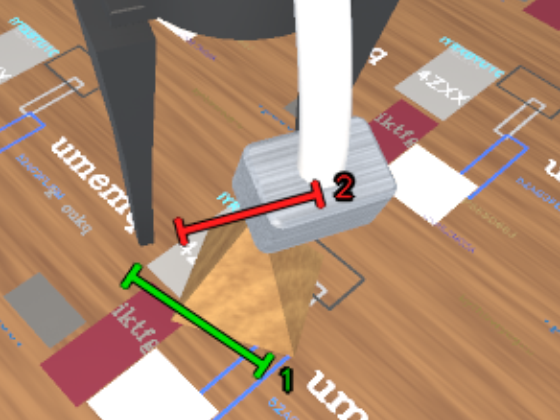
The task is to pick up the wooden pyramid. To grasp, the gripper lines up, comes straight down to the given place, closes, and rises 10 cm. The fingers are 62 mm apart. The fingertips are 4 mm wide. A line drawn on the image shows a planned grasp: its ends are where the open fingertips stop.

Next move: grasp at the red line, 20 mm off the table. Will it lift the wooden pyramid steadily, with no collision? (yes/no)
no
